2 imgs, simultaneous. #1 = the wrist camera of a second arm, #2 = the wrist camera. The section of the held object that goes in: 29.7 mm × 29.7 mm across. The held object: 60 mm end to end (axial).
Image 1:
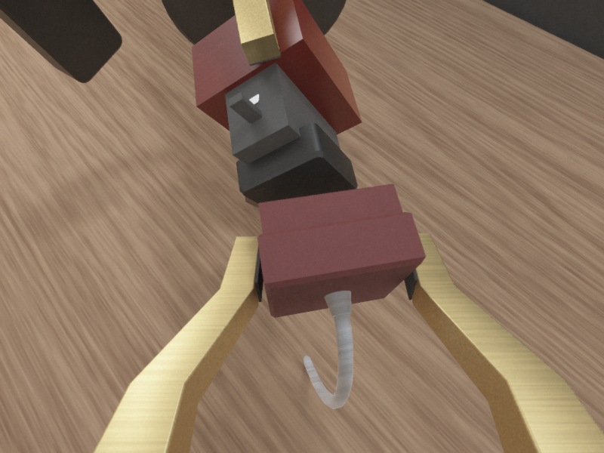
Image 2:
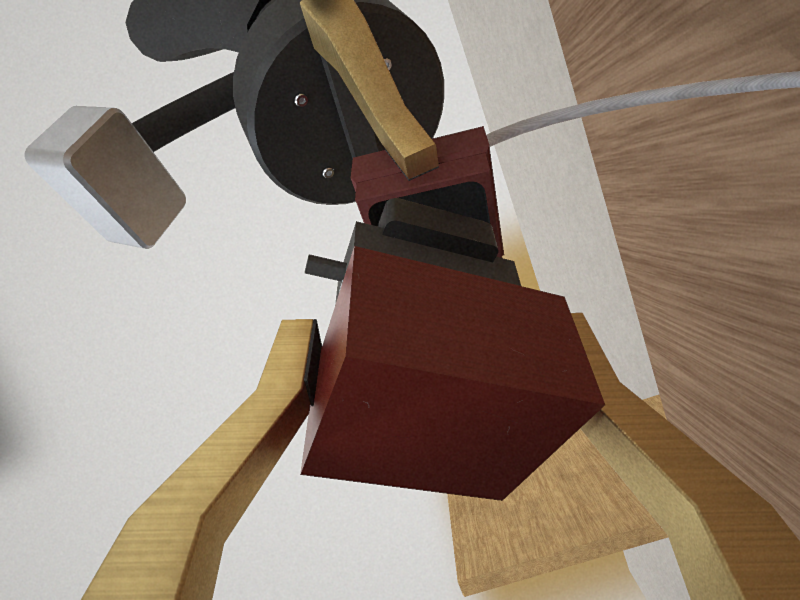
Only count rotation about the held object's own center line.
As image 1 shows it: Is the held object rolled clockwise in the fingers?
No
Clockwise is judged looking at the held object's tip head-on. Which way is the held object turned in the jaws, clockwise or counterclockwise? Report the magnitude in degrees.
Counterclockwise, 19°
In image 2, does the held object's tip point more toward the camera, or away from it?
Away
